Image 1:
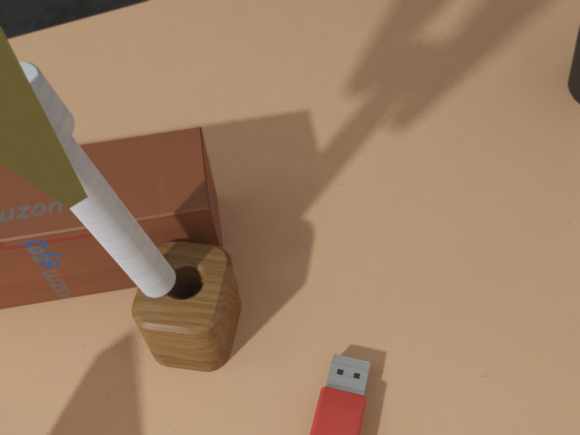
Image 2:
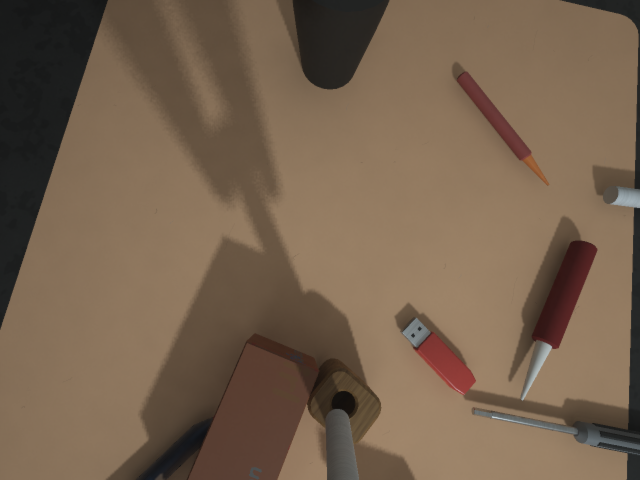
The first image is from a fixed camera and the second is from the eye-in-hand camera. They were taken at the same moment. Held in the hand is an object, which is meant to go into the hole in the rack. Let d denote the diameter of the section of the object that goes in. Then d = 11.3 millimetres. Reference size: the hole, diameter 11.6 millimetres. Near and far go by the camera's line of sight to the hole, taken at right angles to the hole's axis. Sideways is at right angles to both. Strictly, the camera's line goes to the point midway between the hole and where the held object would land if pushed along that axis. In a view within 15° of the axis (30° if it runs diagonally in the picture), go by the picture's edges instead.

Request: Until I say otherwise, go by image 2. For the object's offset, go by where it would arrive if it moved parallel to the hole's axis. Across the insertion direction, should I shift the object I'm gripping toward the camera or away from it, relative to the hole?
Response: I should shift it toward the camera.
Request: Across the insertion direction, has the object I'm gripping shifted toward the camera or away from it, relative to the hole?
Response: It has shifted away from the camera.
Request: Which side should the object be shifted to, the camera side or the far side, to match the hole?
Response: The camera side, 5 mm.
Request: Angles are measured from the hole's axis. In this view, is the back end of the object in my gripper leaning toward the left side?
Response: Yes
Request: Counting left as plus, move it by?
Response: -6 mm
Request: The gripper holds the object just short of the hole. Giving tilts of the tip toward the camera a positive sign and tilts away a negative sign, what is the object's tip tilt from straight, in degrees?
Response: +7°
